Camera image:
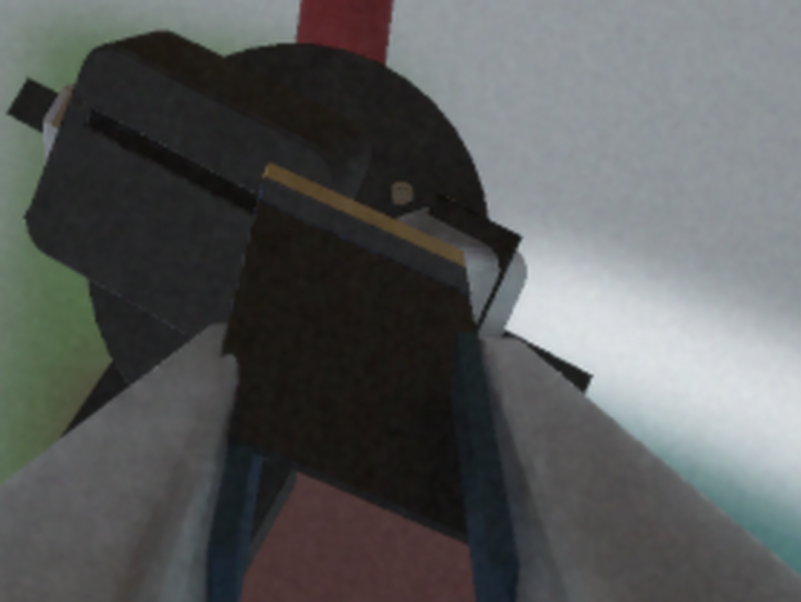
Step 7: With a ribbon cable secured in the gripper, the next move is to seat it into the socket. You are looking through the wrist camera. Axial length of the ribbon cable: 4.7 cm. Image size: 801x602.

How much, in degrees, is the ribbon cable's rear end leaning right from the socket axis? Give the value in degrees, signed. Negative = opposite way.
+15
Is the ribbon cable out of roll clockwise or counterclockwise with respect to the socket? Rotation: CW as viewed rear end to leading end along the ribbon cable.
Clockwise
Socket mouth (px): [171, 161]
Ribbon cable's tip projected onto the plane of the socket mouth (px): [386, 188]
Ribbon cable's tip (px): [364, 210]
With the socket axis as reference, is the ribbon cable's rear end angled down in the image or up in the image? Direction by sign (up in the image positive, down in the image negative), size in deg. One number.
-8
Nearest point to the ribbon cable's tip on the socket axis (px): [135, 180]
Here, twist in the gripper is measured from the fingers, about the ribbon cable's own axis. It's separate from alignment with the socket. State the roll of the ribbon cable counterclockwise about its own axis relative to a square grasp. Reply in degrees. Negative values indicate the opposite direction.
-23
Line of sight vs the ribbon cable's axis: 24°
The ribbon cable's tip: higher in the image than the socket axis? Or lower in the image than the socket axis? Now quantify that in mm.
Lower, 1 mm
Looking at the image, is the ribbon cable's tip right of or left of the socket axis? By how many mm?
Right, 28 mm
